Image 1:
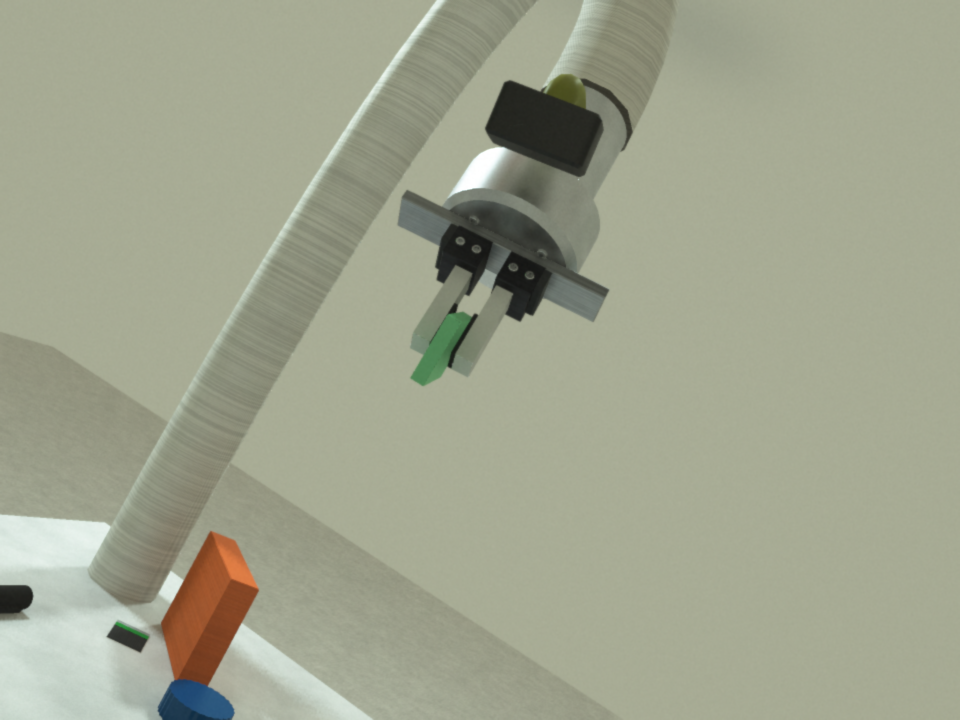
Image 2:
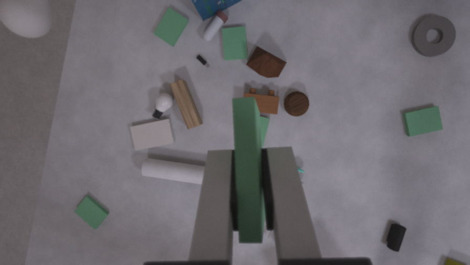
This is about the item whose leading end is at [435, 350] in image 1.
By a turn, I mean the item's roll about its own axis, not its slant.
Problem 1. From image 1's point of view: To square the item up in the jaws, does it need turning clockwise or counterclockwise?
counterclockwise
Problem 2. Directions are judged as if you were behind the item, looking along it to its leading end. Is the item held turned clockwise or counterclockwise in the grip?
counterclockwise
